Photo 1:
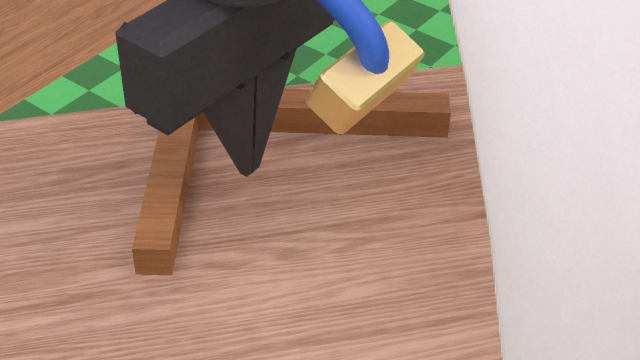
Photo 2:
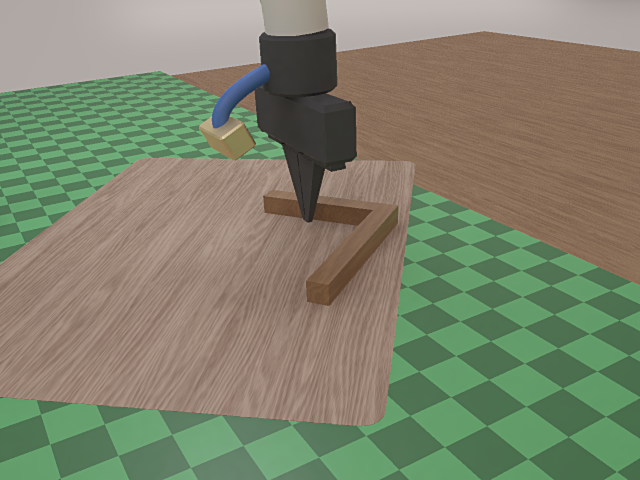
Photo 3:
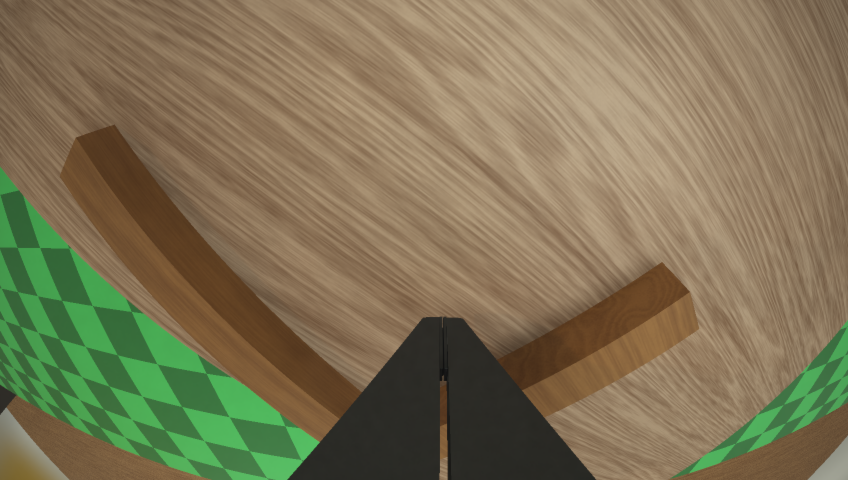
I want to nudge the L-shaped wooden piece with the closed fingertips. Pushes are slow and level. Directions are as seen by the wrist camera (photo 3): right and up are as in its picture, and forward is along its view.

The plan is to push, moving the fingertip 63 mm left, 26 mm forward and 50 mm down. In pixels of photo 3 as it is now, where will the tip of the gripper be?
(276, 423)

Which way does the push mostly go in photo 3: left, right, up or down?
left

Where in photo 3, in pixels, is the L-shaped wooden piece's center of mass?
(359, 359)

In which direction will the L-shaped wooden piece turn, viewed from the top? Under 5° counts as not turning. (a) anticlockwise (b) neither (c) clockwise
b
